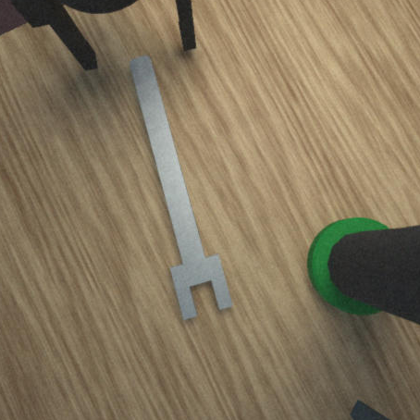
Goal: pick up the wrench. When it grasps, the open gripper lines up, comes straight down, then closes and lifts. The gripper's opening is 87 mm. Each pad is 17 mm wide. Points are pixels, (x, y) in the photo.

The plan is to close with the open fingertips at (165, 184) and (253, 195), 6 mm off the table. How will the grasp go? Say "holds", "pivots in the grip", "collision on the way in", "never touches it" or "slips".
collision on the way in
